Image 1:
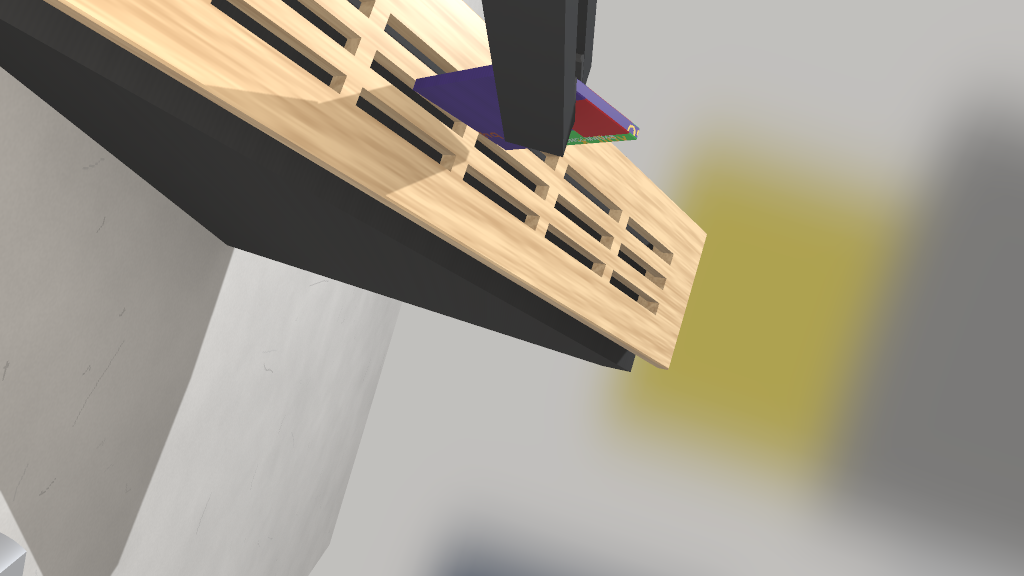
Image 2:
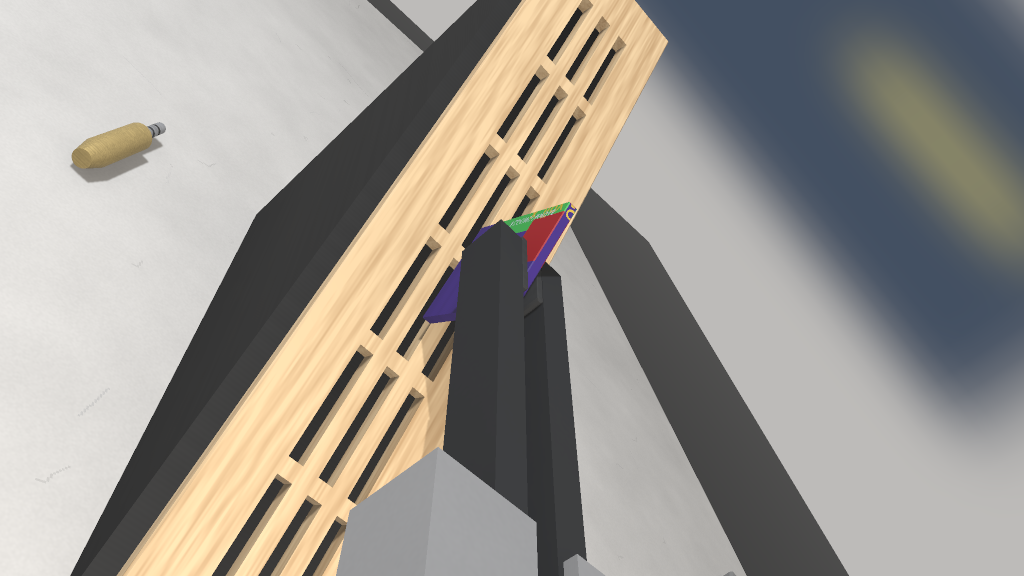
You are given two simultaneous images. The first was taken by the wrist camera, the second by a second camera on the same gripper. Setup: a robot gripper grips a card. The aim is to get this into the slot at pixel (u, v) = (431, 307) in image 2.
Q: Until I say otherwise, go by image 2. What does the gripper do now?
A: Swing the card's rear end 3.4° toward the top of the picture and 6.9° to the far side, pivoting on its leading end. Move the card 5.0 mm toward the bottom of the picture and 6.3 mm to the near side. Then slide it straight in.
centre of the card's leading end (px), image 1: x=462, y=116
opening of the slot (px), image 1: x=422, y=96
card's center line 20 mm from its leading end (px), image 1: x=540, y=106
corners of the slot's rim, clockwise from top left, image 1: x=376, y=49, x=468, y=121, x=462, y=138, x=369, y=67
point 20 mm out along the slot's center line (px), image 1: x=507, y=94
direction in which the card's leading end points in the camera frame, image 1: [-0.69, -0.06, 0.72]
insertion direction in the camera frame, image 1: [-0.76, -0.12, 0.63]
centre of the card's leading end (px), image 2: x=456, y=274
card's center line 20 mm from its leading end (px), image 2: x=507, y=263
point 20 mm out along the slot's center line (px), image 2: x=488, y=290
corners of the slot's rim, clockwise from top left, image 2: x=453, y=257, x=464, y=267, x=408, y=361, x=395, y=351
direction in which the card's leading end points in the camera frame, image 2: [-0.54, 0.09, 0.84]
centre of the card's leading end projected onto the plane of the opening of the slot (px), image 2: x=448, y=277
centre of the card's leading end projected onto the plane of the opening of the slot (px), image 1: x=450, y=116
